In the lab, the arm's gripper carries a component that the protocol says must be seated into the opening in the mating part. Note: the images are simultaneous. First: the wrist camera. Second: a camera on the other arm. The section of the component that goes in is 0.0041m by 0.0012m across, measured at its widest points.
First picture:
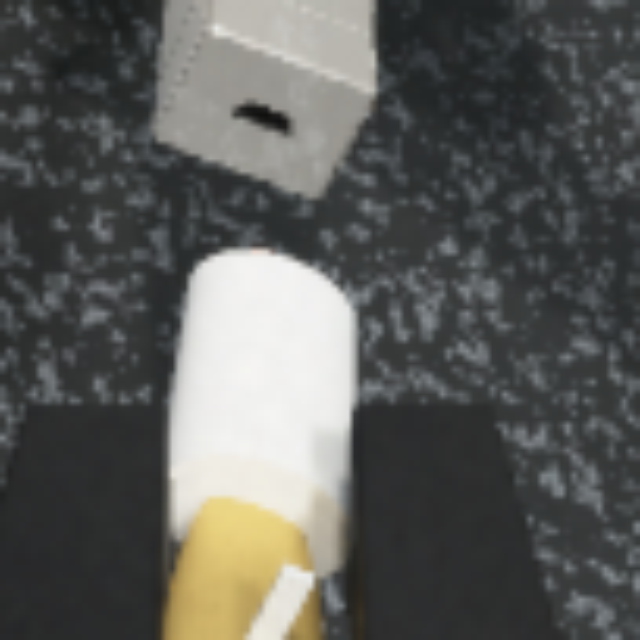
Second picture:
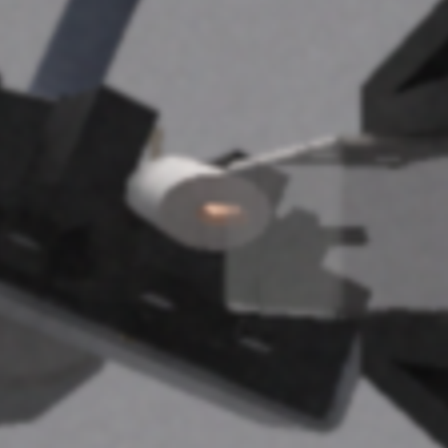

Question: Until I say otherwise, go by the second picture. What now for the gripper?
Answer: Tilt the component's rear end 7° down in the image and 6° towards the camera, pivoting on its tip. Shift the component 2.4 mm down in the image. Then slide it straight in.
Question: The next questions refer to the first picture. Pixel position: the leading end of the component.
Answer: (275, 261)
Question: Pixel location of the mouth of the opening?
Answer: (264, 117)
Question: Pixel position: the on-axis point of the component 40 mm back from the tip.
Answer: (249, 580)
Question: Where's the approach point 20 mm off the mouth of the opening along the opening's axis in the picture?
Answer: (261, 265)
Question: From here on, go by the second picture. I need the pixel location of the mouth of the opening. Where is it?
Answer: (310, 237)
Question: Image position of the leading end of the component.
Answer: (229, 218)
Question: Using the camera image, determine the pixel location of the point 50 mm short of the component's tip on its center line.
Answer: (154, 181)
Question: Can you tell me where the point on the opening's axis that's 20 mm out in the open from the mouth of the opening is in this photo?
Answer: (237, 243)
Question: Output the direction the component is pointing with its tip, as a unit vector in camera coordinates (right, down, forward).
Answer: [0.25, 0.13, -0.96]
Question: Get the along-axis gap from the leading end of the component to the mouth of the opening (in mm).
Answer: 22.9 mm
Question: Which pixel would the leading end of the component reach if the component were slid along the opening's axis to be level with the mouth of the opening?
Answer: (310, 206)
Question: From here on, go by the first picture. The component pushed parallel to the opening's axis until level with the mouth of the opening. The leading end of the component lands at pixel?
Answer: (277, 92)
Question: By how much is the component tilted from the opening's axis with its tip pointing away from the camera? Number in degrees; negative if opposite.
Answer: +9
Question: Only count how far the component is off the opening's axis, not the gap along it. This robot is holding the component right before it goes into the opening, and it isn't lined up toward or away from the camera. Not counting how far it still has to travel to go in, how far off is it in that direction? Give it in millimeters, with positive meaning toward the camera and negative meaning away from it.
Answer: +2.2 mm
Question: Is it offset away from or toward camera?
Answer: Toward
